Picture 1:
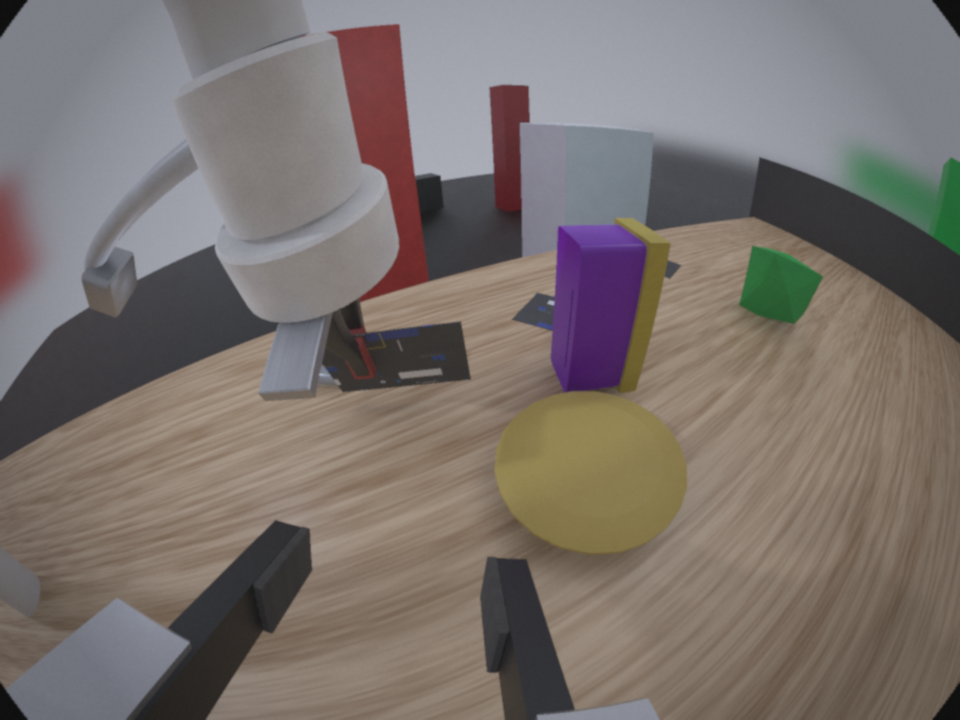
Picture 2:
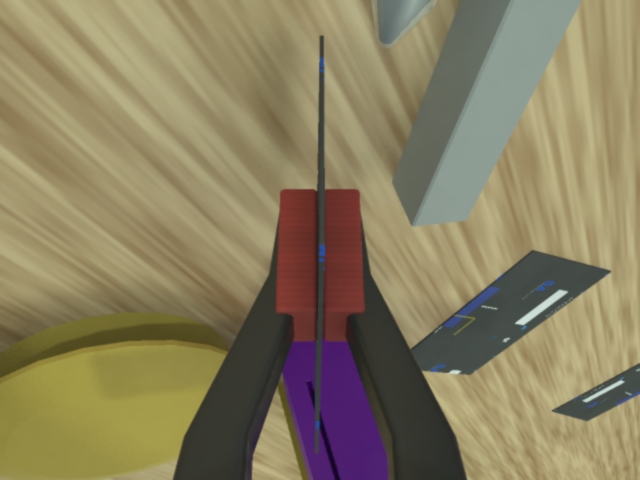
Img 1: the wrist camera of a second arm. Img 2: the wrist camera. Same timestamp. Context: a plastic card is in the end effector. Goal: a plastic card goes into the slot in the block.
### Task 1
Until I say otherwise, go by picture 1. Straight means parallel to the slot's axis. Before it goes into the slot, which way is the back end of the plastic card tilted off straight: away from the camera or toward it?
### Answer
The back end is tilted 4° away from the camera.
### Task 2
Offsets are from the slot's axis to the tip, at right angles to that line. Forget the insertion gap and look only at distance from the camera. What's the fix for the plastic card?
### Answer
Move it toward the camera.
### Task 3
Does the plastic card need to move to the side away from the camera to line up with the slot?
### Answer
No
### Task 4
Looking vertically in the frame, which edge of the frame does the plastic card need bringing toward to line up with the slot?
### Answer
The top edge
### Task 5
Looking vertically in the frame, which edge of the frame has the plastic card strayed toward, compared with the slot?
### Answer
The bottom edge
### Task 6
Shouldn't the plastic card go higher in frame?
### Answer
Yes
